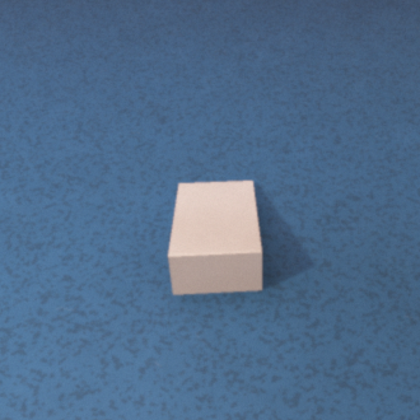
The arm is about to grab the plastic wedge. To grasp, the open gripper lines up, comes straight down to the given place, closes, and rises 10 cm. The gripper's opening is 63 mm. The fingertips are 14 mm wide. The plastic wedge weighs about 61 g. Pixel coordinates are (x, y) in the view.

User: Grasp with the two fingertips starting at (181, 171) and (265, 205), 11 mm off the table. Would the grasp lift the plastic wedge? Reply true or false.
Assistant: false
